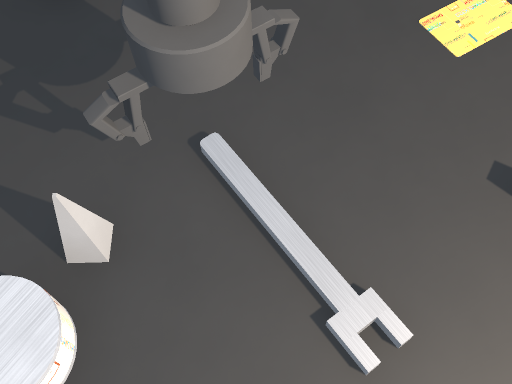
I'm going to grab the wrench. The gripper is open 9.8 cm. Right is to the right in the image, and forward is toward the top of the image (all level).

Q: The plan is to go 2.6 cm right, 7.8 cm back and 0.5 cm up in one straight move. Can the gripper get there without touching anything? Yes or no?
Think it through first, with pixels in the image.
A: Path of the gripper's tip: [204, 106] to [235, 189]
Height above the table: 3.3 cm to 3.8 cm
Nothing is in the way.
Answer: Yes
